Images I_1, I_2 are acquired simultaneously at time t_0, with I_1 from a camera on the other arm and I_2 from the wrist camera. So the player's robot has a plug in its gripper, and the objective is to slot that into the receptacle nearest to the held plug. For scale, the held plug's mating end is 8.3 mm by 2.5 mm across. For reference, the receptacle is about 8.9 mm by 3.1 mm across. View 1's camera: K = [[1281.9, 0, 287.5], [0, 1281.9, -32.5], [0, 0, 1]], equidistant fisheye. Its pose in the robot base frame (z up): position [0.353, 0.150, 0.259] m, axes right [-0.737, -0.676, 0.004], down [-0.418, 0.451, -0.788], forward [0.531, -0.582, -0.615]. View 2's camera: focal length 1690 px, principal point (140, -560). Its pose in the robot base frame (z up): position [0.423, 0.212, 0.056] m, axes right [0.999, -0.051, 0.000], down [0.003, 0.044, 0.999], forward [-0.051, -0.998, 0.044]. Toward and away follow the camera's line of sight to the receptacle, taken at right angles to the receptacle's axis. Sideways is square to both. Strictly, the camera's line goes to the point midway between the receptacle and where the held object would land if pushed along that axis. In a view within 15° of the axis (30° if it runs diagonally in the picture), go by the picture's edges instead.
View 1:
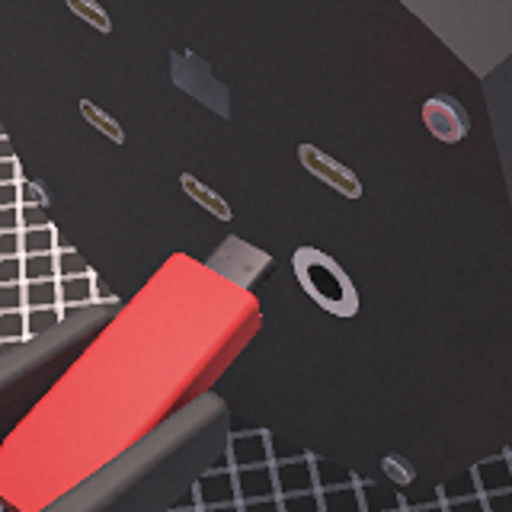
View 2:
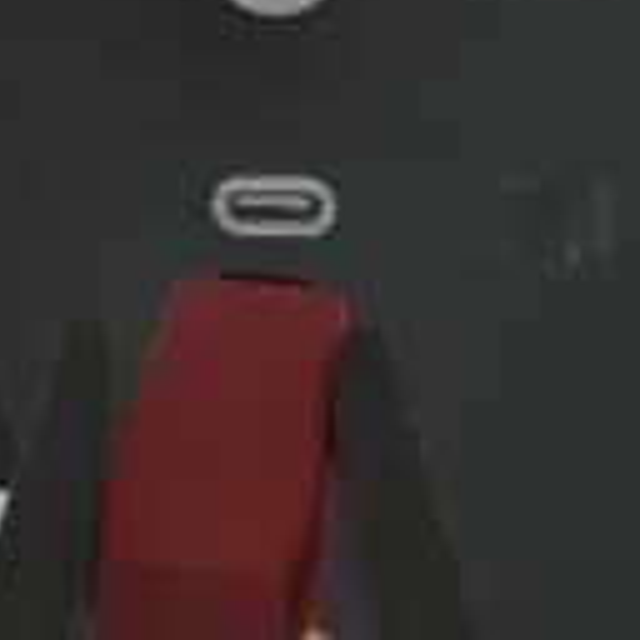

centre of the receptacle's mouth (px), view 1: (329, 171)
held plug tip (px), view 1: (252, 249)
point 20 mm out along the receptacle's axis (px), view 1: (225, 255)
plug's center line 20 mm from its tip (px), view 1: (154, 361)
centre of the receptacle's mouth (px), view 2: (274, 206)
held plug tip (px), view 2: (266, 289)
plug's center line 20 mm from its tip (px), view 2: (239, 406)
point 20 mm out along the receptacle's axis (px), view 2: (281, 330)
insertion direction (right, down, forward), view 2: [0.05, -0.04, 1.00]
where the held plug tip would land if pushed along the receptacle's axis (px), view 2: (262, 193)
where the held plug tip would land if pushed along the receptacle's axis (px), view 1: (335, 180)
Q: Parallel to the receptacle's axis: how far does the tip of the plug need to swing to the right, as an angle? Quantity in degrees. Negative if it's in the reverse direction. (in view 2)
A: -6
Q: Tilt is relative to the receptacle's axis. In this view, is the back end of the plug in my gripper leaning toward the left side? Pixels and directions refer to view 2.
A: Yes
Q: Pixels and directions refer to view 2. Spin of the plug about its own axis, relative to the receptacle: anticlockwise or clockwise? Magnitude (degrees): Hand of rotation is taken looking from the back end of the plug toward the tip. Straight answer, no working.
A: 0°
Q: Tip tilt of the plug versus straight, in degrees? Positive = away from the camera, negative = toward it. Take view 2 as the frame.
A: +7°
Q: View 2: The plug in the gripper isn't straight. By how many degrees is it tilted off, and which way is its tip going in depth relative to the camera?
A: 7°, tip away from the camera
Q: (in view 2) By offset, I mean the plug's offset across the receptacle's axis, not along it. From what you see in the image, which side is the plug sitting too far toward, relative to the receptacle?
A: The left
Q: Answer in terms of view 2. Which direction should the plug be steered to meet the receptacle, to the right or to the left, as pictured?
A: It should be steered to the right.
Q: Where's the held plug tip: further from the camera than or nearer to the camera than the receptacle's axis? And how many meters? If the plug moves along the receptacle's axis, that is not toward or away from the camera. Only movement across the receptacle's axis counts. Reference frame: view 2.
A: nearer, 0.0012 m
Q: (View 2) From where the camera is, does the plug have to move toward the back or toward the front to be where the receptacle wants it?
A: back
